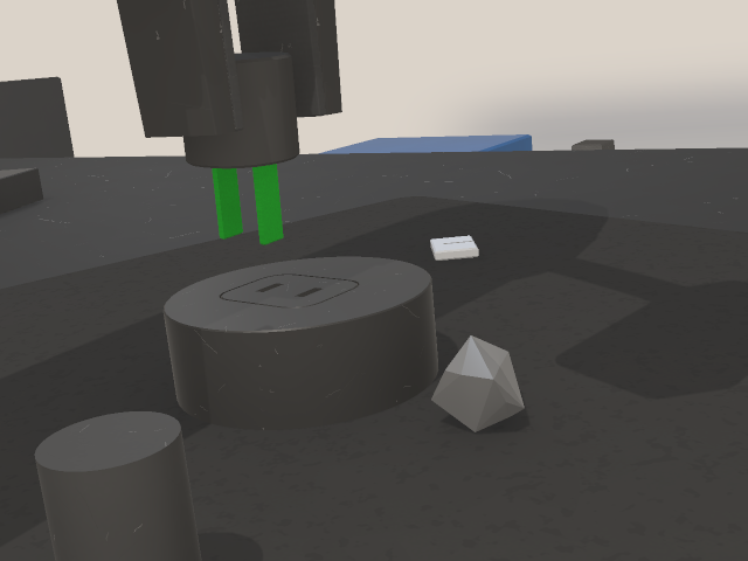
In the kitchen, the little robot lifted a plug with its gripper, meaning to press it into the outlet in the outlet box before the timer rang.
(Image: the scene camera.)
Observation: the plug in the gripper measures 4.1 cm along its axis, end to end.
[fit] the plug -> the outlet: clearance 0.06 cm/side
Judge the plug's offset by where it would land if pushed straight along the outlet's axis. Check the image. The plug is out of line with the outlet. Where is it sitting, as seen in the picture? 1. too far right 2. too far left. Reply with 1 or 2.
2

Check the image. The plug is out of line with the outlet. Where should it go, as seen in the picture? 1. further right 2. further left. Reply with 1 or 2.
1

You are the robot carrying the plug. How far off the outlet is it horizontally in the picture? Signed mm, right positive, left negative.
-7.3 mm

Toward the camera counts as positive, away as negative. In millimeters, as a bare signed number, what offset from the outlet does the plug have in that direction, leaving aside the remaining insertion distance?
2.8

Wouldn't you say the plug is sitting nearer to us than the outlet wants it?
Yes

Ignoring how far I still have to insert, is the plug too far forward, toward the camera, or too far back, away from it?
It's too far forward.

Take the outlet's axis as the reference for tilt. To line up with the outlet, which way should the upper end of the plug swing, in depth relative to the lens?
Away from the lens
